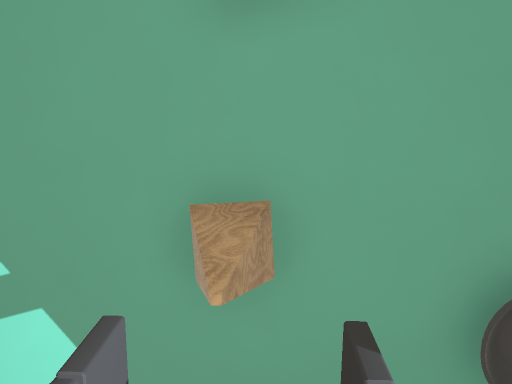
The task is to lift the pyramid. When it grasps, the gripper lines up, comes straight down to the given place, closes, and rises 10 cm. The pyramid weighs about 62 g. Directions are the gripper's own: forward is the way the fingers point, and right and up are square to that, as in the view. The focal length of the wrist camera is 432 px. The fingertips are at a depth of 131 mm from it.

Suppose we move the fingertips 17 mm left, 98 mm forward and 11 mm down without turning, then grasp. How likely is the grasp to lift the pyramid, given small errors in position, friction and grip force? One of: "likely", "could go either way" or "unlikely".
likely

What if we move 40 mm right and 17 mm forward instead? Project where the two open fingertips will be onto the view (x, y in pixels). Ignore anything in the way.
[261, 327] and [453, 331]
